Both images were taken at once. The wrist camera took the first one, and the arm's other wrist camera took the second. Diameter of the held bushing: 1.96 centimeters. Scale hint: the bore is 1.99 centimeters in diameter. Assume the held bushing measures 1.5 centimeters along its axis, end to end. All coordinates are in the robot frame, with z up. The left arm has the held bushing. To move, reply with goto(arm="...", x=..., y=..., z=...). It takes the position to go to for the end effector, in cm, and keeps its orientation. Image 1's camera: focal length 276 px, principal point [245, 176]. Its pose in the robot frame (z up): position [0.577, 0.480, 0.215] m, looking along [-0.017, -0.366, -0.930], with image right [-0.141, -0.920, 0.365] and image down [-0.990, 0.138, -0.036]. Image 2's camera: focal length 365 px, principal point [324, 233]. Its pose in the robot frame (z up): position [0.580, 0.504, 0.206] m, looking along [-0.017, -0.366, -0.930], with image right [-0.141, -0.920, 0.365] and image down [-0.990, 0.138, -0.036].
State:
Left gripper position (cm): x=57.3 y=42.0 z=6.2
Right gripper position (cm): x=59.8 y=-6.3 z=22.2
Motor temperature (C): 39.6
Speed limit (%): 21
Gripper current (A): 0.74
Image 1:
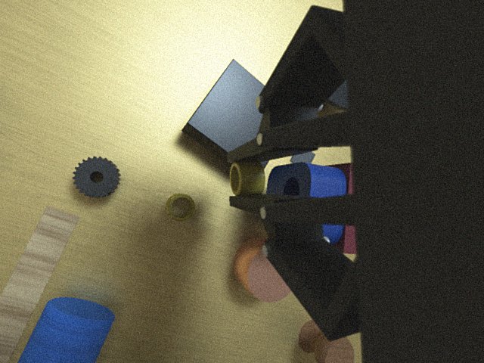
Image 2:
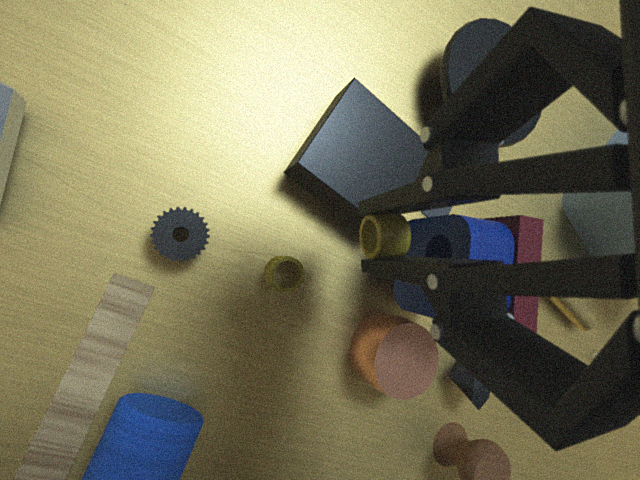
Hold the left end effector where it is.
goto(arm="left", x=57.3, y=42.0, z=6.2)
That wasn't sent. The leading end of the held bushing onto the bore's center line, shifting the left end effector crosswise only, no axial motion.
goto(arm="left", x=56.7, y=42.2, z=5.9)
